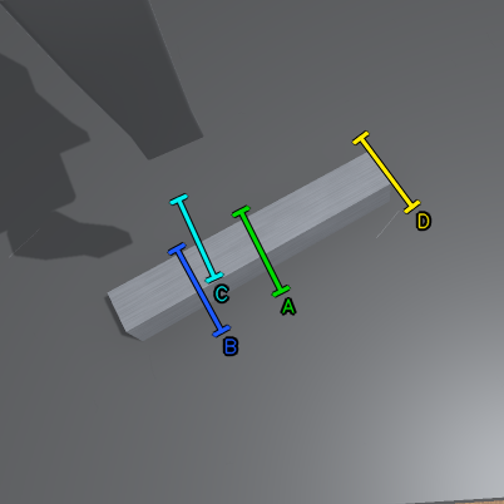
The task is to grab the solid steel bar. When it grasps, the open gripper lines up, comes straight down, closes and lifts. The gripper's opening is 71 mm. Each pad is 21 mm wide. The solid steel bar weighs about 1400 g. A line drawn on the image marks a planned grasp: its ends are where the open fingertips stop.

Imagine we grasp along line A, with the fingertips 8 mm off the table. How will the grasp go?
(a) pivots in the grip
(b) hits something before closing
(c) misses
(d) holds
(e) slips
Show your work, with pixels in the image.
Open fingertips: [240, 211] and [281, 291]
Way in: clear.
The fingers overlap it by 19 mm from their tips.
Width at the pads: 32 mm
Once gripped, the pads press on it head-on.
Weight: about 1400 g
Center of mass: [258, 243], 1 mm horizontally from the middle of where it's gripped
The pads can hold that.
Answer: d
